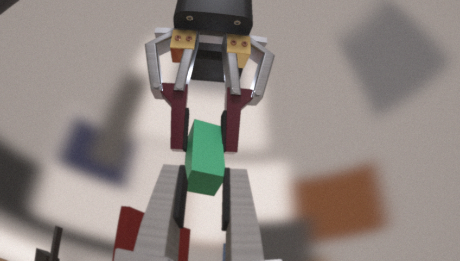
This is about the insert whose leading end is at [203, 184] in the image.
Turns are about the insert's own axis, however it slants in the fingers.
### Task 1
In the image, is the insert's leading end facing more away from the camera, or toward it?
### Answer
toward
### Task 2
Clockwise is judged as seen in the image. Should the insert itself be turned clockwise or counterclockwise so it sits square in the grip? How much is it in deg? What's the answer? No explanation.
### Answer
15 degrees counterclockwise
